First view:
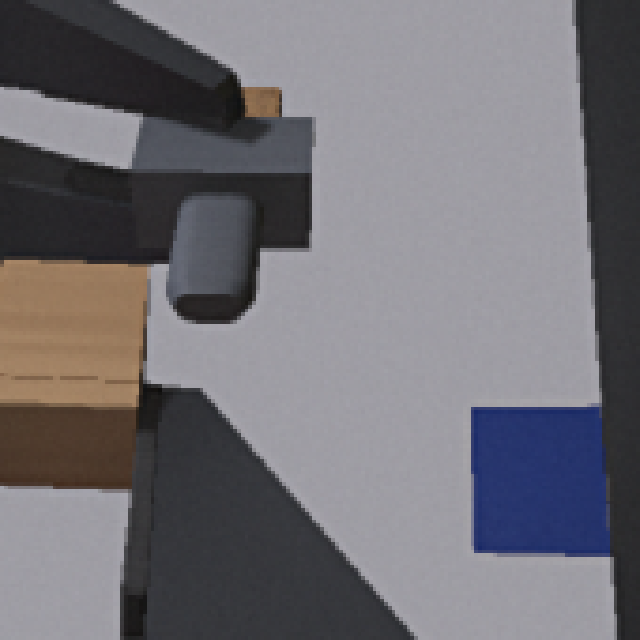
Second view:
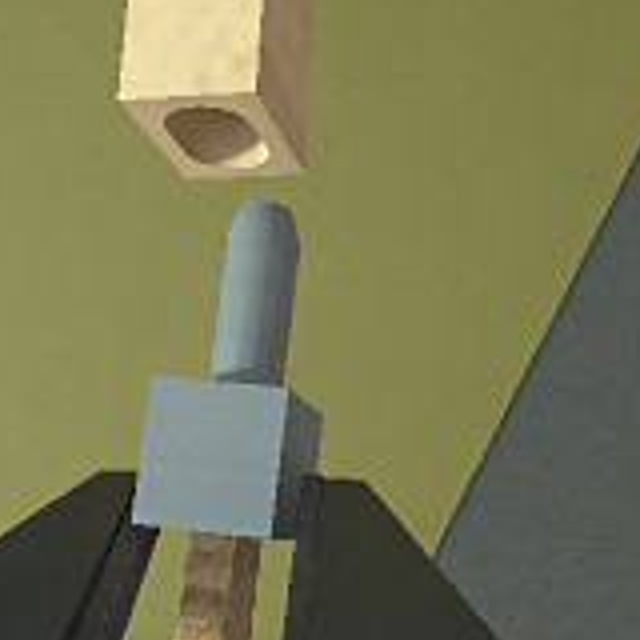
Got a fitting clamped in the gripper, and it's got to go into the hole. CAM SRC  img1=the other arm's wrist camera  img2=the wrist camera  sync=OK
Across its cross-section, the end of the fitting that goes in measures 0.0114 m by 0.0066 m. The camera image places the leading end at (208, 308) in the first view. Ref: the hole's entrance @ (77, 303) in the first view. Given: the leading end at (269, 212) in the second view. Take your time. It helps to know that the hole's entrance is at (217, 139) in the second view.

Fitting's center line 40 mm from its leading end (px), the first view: (232, 129)
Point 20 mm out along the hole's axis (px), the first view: (92, 215)
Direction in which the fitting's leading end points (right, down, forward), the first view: [-0.10, 0.66, -0.74]
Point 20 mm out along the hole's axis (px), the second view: (202, 350)
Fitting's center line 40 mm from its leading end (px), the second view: (220, 599)
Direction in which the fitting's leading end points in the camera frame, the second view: [0.11, -0.98, 0.14]
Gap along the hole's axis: 1 mm
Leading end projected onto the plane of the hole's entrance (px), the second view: (269, 204)
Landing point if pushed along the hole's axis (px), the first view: (208, 313)
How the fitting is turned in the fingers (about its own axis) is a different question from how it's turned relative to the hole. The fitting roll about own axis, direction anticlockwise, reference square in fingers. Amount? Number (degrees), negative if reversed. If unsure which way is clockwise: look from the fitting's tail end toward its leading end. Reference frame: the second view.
6
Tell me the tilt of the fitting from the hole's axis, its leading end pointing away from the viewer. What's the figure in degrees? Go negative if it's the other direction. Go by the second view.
-6
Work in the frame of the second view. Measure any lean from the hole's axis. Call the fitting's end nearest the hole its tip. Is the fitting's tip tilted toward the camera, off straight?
Yes.
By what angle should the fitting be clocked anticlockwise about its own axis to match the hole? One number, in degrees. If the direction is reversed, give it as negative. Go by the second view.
6
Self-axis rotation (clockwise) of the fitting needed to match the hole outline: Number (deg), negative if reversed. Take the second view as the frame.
-6
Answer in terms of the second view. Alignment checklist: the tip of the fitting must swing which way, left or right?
left
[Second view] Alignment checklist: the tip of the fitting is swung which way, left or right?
right
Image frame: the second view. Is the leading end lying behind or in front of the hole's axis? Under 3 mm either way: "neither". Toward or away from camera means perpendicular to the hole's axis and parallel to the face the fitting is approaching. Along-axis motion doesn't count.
Behind
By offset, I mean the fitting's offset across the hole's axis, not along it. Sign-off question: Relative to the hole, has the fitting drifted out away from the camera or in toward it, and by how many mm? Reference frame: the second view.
Out away from the camera, 15 mm
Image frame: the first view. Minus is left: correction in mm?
-16 mm
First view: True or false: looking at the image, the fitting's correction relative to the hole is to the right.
False
